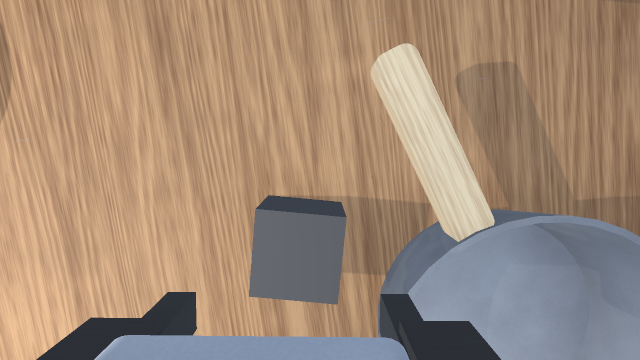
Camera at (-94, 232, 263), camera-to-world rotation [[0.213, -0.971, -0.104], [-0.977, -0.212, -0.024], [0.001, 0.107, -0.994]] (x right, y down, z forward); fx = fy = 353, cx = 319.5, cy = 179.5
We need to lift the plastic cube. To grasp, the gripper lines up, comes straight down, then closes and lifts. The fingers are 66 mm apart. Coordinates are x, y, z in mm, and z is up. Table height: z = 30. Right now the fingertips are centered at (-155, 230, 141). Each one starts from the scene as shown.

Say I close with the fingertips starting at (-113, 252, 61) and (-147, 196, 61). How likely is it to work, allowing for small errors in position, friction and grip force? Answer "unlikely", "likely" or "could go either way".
unlikely

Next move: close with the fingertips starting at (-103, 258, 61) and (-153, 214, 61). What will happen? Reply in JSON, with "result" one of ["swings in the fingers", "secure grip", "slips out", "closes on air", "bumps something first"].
{"result": "bumps something first"}

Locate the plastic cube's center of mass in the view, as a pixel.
(299, 244)

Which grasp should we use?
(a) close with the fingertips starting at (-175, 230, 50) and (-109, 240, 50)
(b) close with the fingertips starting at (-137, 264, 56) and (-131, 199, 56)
(b)

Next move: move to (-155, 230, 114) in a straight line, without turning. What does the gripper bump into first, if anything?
Nothing

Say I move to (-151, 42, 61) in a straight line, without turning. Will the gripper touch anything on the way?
Yes.

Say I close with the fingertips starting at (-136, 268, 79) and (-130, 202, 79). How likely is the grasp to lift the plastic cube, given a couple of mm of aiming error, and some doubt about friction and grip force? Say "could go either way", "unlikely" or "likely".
could go either way
